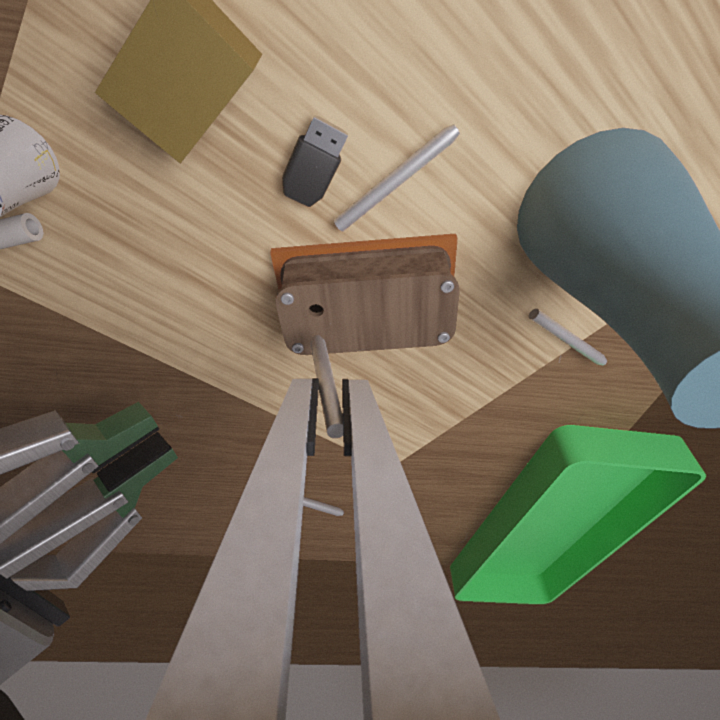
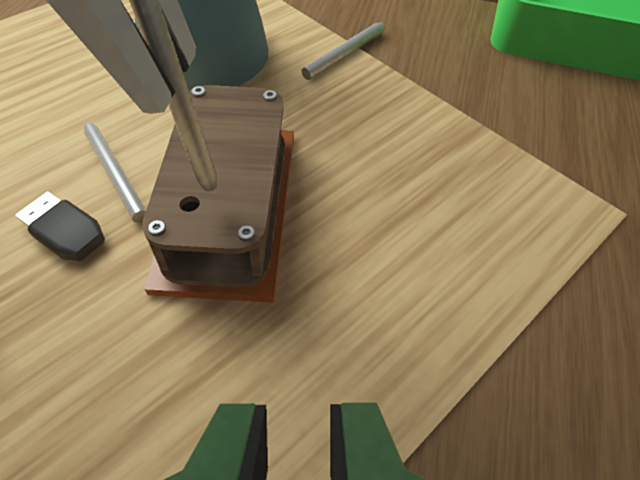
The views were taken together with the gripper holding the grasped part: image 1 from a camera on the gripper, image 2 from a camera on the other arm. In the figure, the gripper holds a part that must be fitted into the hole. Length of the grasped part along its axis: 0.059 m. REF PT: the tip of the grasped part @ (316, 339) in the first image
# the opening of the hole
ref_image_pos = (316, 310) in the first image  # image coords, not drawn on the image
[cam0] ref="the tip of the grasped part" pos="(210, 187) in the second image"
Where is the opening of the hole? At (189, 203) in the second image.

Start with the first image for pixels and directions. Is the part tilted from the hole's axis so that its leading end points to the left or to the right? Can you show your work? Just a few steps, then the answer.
Leading end at (316, 339)
50 mm back along its center line: (332, 413)
If it were straight, that would be at (312, 432)
The difference has a component of 19.1 px to the right
At about 2.91 px/mm, that's 19.1 / 2.91 = 6.6 mm
Its tail end leans asin(6.6 / 50) = 8° that way, so its leading end points to the left
Final answer: left
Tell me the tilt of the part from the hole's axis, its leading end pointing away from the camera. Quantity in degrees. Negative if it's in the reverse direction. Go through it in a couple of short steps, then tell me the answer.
If it were straight, the part would be seen about 41° from end-on
It's seen about 31° from end-on
Its tail end leans 41 - 31 = 10° nearer to the camera, so its leading end points further from the camera
Final answer: 10
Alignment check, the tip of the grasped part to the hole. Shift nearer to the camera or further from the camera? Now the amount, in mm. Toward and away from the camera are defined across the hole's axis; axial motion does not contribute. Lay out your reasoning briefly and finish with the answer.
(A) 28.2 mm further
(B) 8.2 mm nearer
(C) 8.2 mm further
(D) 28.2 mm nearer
The first image: leading end at (316, 339), hole at (316, 310)
The second image: leading end at (210, 187), hole at (189, 203)
Let g be the gap along the axis, d the offset away from the first image's camera, and s the offset to the right in the first image
s ≈ 1.0 mm
In the first image it looks 12.1 mm out along the axis: 0.61 g + 0.79 d = 12.1
In the second image it looks 3.4 mm out along the axis: 0.66 g - 0.41 d + 0.63 s = 3.4
Solving: g = 9.3 mm, d = 8.2 mm
Final answer: B
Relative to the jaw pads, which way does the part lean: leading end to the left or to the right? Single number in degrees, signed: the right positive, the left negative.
-8
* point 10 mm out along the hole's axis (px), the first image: (315, 325)
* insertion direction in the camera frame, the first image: [-0.02, -0.69, 0.73]
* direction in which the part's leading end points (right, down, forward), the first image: [-0.17, -0.54, 0.82]
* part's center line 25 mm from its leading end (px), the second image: (184, 115)
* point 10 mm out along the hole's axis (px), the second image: (183, 182)
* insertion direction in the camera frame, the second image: [-0.03, 0.58, 0.81]
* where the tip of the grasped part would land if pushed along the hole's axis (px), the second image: (214, 206)
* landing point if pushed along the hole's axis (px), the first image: (317, 325)
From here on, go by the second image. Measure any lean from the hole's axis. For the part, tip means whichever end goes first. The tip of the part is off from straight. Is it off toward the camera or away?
toward
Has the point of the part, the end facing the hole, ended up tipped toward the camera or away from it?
Toward the camera
